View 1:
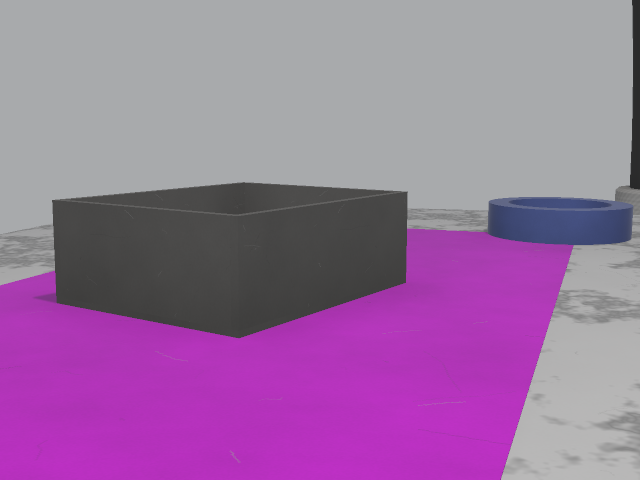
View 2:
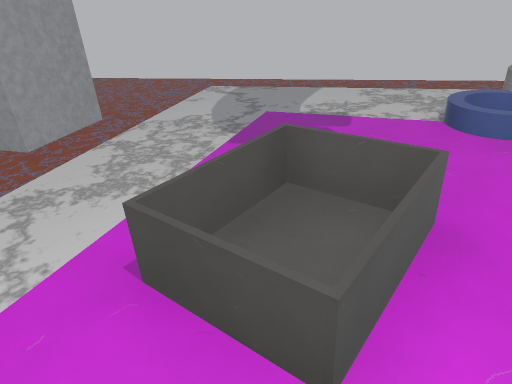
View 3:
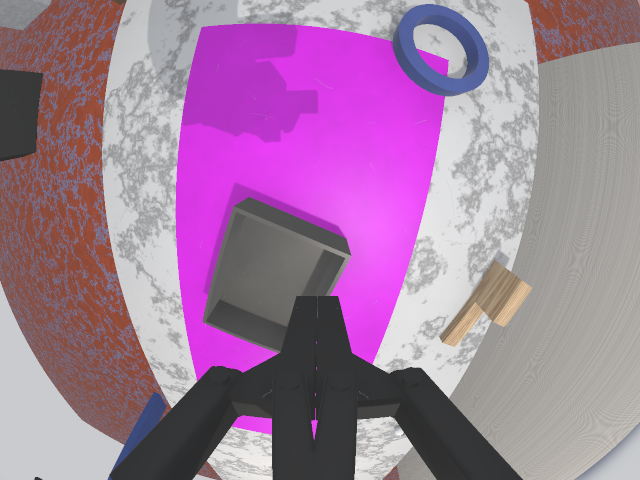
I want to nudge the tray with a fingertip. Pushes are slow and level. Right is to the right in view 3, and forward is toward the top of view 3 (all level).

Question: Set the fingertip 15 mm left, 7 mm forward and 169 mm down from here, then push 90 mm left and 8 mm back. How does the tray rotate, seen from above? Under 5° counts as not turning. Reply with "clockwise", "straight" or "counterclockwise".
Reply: counterclockwise
